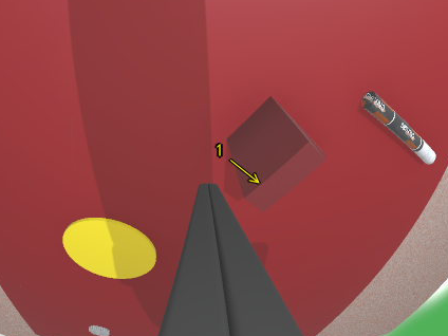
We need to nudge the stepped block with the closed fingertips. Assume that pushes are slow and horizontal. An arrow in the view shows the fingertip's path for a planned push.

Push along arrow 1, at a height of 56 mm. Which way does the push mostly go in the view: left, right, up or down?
right

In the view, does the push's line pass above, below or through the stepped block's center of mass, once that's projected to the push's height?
Below it

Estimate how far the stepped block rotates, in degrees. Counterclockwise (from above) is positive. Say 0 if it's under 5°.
18
